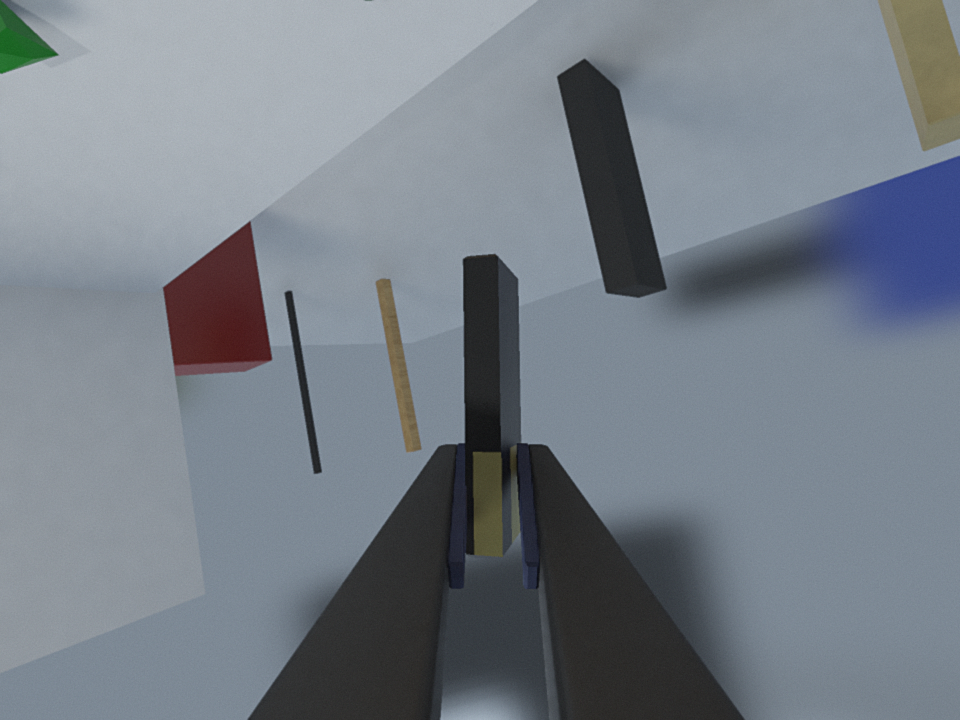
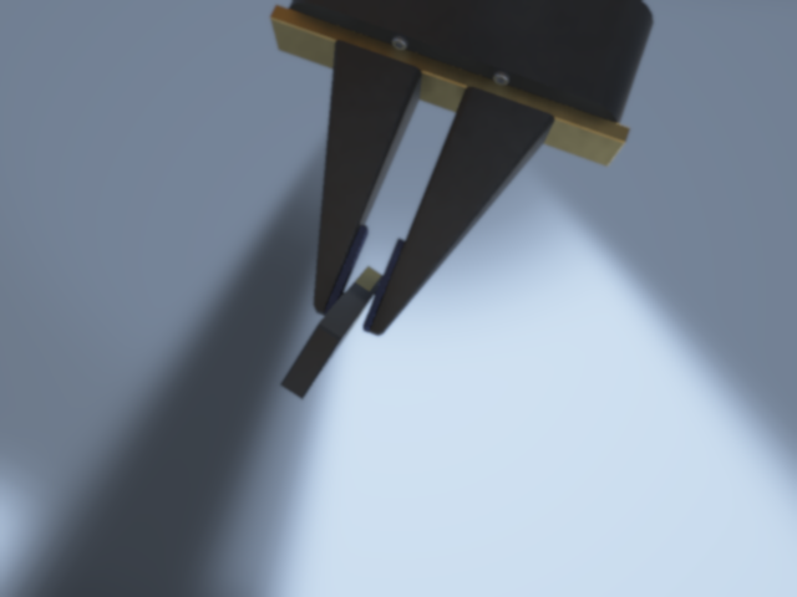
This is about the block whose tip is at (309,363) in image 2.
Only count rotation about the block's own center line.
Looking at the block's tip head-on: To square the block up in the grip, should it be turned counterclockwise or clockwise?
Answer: Counterclockwise
